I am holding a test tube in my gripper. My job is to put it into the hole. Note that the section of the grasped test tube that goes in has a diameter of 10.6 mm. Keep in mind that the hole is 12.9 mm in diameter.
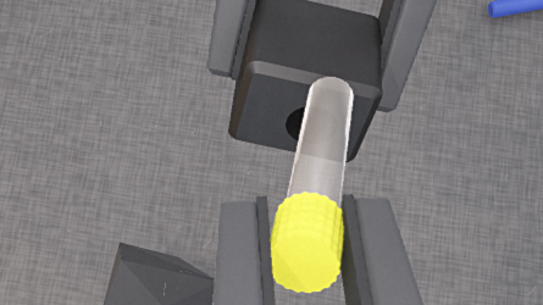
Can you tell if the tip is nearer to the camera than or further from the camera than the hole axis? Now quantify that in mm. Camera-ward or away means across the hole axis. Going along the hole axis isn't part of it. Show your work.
Tip at [331, 94], hole at [311, 125]
Gap along the axis ≈ 1.6 mm
Pushed straight in, it lands at [331, 90]
Its miss has a component of 36.3 px nearer to the camera
Scale that way ≈ 3.06 px/mm
Offset = 36.3 / 3.06 = 11.9 mm
Answer: 11.9 mm nearer
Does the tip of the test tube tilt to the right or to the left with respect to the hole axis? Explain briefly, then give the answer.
Tip at [331, 94]
50 mm back along its center line: [309, 223]
If it were straight, that would be at [325, 261]
The difference has a component of 17.6 px to the left
At about 5.21 px/mm, that's 17.6 / 5.21 = 3.4 mm
Its back end leans asin(3.4 / 50) = 4° that way, so its tip points to the right
Answer: right
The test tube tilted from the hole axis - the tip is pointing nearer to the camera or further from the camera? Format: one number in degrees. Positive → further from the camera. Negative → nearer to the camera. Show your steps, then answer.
Tip at [331, 94]
50 mm back along its center line: [309, 223]
If it were straight, that would be at [325, 261]
The difference has a component of 33.0 px nearer to the camera
At about 3.27 px/mm, that's 33.0 / 3.27 = 10.1 mm
Its back end leans asin(10.1 / 50) = 12° that way, so its tip points further from the camera
Answer: +12
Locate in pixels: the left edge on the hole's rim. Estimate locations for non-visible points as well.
[285, 124]
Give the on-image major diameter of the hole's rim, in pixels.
52
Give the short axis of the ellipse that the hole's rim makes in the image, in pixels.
38
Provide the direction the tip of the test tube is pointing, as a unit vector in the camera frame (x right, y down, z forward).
[0.17, -0.57, 0.80]
